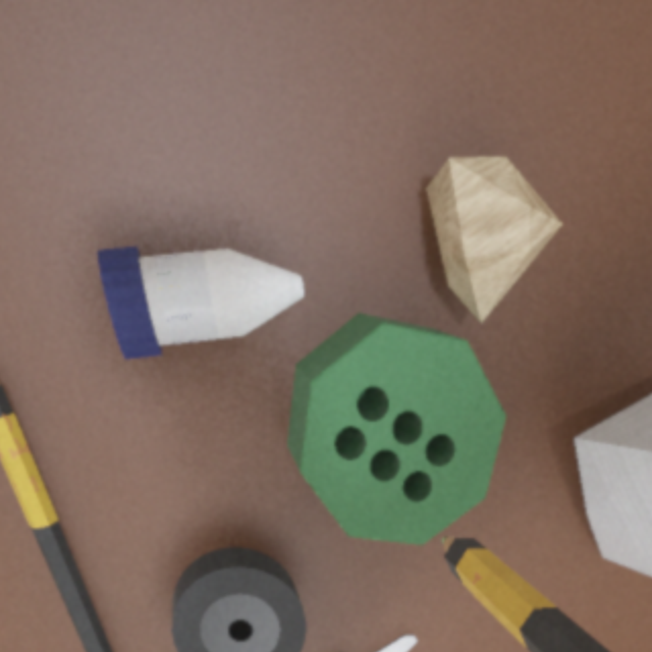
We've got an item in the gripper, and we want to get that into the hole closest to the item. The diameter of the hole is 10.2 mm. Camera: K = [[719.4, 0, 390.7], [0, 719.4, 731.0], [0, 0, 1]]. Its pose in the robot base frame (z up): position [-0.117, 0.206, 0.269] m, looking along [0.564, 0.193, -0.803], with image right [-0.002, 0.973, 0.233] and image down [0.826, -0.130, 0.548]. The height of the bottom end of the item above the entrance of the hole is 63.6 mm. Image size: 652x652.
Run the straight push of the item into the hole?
No. Tilt the item's tail end 2.1° to the left, pivoting on its leading end. Move the item 0.7 mm to the left and 2.4 mm toward the top of the picture. Then push it straight in.
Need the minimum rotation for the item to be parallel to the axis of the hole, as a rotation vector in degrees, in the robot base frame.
[2, 2, 0]
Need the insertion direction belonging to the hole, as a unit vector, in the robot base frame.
[0.00, 0.00, -1.00]
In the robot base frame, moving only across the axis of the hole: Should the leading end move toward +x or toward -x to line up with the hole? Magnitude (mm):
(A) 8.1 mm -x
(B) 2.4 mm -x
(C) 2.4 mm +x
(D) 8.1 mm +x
B
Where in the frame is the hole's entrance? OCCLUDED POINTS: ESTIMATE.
[384, 465]
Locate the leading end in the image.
[445, 538]
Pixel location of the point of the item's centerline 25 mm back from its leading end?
[481, 572]
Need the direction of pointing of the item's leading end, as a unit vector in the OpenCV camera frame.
[-0.27, -0.52, 0.81]
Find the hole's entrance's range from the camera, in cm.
24.5 cm
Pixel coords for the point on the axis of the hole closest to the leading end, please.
[442, 529]
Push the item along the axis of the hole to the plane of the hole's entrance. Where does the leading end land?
[387, 473]
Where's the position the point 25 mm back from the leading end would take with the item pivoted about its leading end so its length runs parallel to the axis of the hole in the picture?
[477, 576]
